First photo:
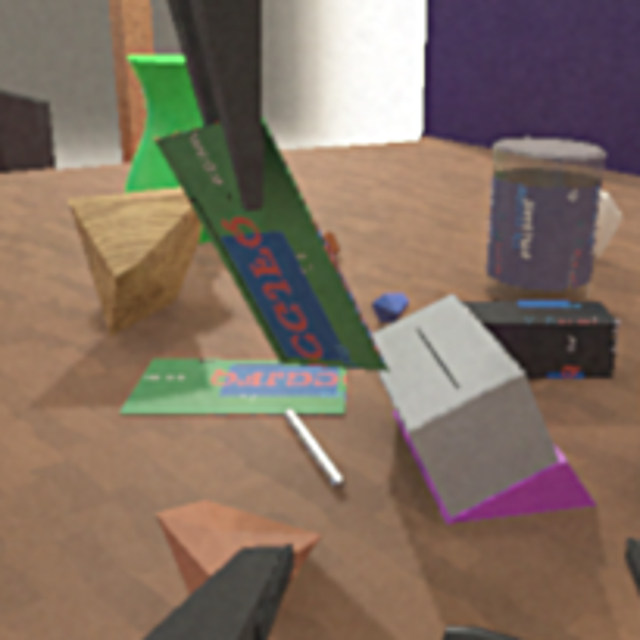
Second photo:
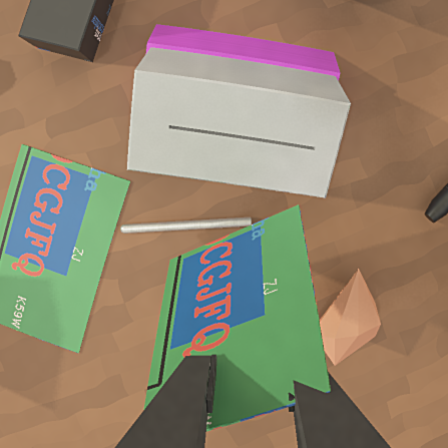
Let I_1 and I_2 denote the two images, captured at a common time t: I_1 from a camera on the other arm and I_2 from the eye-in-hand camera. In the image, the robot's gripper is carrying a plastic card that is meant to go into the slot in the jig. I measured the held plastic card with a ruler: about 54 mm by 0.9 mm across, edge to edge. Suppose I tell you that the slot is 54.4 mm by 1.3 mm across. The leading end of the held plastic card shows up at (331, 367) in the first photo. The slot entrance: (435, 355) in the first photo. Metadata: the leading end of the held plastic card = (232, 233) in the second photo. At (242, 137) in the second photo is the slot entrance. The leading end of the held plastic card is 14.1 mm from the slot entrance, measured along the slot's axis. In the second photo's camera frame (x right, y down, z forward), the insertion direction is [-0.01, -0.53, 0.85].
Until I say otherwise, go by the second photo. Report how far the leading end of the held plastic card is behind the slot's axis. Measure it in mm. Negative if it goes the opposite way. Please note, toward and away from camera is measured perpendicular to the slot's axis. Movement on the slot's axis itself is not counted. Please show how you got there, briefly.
The second photo: leading end at (232, 233), slot at (242, 137)
The first photo: leading end at (331, 367), slot at (435, 355)
Let g be the gap along the axis, d the offset away from the second photo's camera, and s the offset to the right in the second photo
s ≈ -3.1 mm
In the second photo it looks 35.6 mm out along the axis: 0.39 g + 0.92 d + 0.02 s = 35.6
In the first photo it looks 10.8 mm out along the axis: 0.89 g - 0.1 d - 0.44 s = 10.8
Solving: g = 14.3 mm, d = 32.7 mm
=> +32.7
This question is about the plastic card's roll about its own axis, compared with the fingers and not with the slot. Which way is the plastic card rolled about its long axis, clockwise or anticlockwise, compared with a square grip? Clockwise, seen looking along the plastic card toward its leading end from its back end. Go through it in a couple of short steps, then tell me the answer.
Across its leading end, its midline runs from (173, 258) to (295, 206)
Square in the fingers, that would run from (164, 234) to (301, 232)
So it's rolled about 26° anticlockwise
=> anticlockwise
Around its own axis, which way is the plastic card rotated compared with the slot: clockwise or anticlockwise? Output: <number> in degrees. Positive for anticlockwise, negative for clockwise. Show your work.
Across its leading end, its midline runs from (173, 258) to (295, 206)
Matched to the slot, that would run from (164, 224) to (299, 242)
So it's rolled about 36° anticlockwise
=> +36
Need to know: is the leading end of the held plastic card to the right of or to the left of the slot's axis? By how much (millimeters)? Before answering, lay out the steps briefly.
Leading end at (232, 233), slot at (242, 137)
Gap along the axis ≈ 14.1 mm
Pushed straight in, it lands at (233, 214)
Its miss has a component of 8.1 px to the left
Scale that way ≈ 2.64 px/mm
Offset = 8.1 / 2.64 = 3.1 mm
=> left, 3.1 mm
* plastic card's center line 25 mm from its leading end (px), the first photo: (298, 304)
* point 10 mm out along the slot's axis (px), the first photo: (424, 331)
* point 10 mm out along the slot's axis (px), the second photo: (242, 148)
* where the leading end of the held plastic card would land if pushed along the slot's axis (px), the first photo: (349, 401)
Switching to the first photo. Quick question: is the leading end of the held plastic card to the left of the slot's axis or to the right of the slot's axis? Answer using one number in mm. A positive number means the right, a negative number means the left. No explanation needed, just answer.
-32.9
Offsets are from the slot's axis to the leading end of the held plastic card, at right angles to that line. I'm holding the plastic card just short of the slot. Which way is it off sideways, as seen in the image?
Left.
